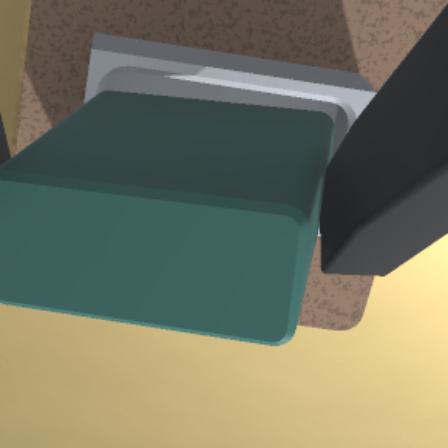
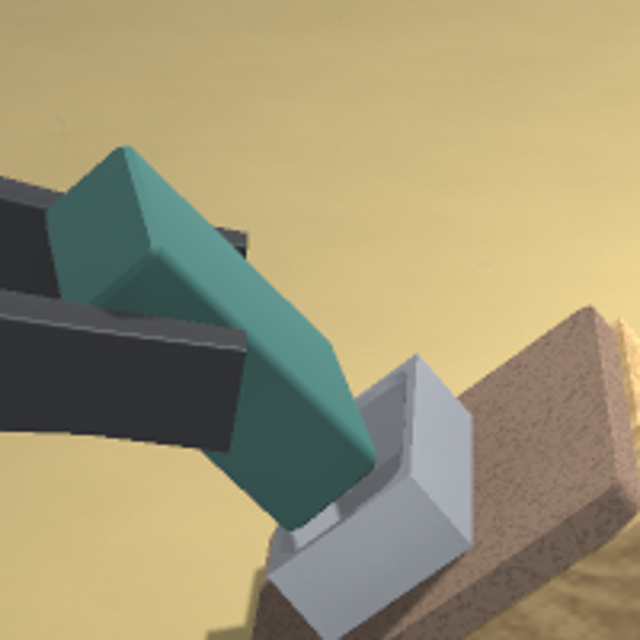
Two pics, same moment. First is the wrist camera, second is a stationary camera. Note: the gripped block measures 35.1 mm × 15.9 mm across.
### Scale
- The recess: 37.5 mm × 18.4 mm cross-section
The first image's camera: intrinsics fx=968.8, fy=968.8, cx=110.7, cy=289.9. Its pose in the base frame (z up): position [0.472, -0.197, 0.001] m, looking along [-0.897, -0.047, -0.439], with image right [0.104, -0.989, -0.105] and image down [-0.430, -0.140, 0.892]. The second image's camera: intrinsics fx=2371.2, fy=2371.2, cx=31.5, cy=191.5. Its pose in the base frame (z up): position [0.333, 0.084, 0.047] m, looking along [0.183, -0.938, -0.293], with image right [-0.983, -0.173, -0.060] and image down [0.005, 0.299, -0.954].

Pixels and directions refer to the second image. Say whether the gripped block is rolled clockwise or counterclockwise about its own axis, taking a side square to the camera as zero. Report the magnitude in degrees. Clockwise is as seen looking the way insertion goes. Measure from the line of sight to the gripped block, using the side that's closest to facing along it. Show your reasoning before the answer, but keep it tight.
Across its leading end, its midline runs from (272, 468) to (351, 403)
Square to the camera, that would run from (276, 473) to (348, 398)
So it's rolled about 13° clockwise
Final answer: Clockwise, 13°
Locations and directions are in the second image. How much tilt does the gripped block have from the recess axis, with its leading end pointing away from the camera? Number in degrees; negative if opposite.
14
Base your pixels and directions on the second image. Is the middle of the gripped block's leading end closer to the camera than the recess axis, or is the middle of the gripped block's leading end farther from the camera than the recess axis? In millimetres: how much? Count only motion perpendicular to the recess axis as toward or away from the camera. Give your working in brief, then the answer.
The second image: leading end at (312, 436), recess at (346, 458)
The first image: leading end at (208, 153), recess at (219, 147)
Let g be the gap along the axis, d the offset away from the second image's camera, and s the offset to the right in the second image
s ≈ -1.4 mm
In the second image it looks 5.3 mm out along the axis: 0.96 g + 0.28 d = 5.3
In the first image it looks -1.8 mm across the axis (right is positive): 0.99 d - 0.14 s = -1.8
Solving: g = 6.1 mm, d = -2.0 mm
Final answer: Closer, 2.0 mm
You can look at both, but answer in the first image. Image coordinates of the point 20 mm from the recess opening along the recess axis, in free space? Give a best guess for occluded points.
(232, 192)
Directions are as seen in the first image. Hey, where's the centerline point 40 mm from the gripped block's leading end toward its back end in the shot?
(144, 247)
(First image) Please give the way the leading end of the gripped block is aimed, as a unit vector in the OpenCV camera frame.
[0.26, -0.38, 0.88]
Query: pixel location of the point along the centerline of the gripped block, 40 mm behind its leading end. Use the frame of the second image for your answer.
(116, 248)
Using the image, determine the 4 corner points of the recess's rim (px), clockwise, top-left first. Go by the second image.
(303, 442), (402, 370), (394, 477), (284, 556)
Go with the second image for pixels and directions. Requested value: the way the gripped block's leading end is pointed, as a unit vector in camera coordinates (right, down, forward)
[0.68, 0.65, 0.35]
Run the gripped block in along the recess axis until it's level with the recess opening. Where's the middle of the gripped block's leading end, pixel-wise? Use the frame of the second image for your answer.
(341, 468)
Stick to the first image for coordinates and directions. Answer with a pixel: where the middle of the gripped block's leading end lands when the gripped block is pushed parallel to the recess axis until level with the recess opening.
(205, 140)
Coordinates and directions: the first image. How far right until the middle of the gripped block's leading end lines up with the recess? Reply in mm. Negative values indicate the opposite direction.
1.8
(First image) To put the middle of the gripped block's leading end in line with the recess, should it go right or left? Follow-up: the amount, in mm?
Right, 1.8 mm
